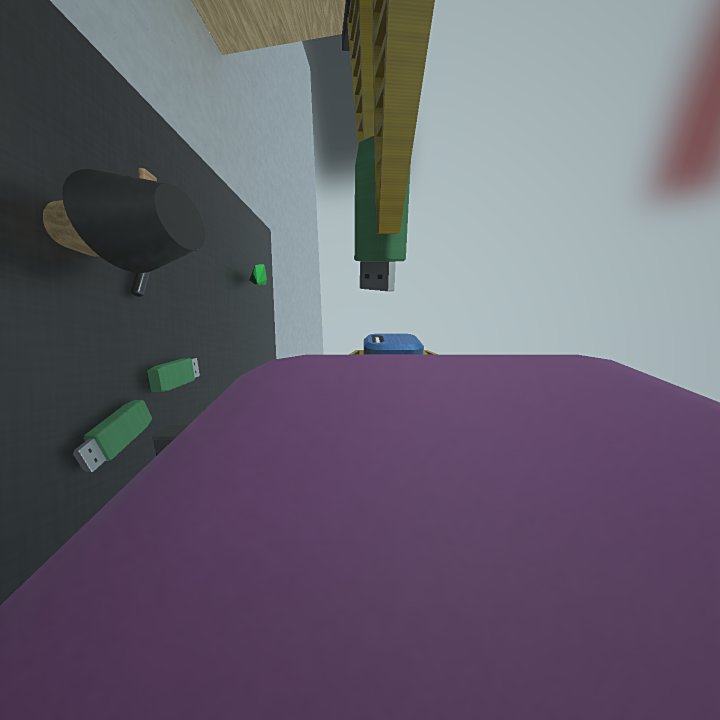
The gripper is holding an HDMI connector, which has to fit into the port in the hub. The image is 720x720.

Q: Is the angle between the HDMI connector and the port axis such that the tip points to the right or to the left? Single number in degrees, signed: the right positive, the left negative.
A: -0.7
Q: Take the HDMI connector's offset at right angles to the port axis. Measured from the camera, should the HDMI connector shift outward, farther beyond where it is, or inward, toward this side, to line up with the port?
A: Outward
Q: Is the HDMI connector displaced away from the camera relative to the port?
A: No
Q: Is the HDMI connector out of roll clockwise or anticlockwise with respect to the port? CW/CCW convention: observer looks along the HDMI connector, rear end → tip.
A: anticlockwise
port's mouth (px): [377, 338]
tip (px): [378, 289]
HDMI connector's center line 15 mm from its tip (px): [379, 241]
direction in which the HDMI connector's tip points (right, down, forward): [-0.01, 0.96, 0.28]
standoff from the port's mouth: 23.5 mm
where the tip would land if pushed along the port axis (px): [377, 358]
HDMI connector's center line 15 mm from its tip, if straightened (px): [379, 241]
